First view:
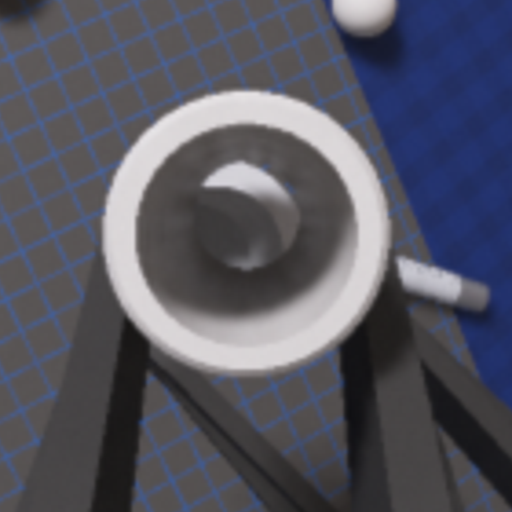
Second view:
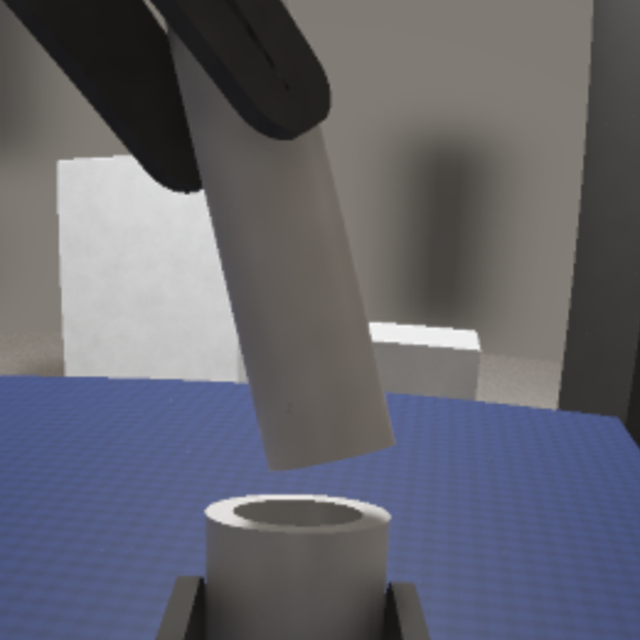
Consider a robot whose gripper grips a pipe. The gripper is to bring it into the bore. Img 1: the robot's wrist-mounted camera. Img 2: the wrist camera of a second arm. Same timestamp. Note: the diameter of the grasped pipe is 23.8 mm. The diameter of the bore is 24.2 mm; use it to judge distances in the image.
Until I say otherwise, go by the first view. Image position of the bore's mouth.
(219, 251)
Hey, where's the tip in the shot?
(246, 215)
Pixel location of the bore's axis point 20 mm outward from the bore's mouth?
(243, 240)
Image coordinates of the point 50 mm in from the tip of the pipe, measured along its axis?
(246, 220)
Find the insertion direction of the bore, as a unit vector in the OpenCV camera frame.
[-0.22, 0.08, 0.97]
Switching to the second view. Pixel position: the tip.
(331, 456)
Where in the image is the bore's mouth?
(298, 511)
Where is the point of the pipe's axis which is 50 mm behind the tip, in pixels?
(271, 196)
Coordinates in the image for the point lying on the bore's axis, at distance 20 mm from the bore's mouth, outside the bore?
(301, 403)
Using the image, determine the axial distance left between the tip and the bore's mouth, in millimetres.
10 mm
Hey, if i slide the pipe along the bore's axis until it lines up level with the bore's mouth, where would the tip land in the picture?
(329, 510)
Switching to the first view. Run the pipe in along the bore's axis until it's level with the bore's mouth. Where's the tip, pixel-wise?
(234, 221)
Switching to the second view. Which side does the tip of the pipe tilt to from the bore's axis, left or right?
Right
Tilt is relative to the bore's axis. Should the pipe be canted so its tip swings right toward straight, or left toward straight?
Left
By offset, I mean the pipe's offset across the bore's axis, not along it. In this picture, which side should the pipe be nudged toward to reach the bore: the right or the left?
It should be nudged toward the left.
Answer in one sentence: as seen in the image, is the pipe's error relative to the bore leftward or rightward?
Its error is rightward.
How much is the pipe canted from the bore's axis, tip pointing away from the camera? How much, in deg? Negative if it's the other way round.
-4
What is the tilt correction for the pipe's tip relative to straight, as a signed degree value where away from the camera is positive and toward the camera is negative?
+4°
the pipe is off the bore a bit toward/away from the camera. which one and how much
away, 2 mm
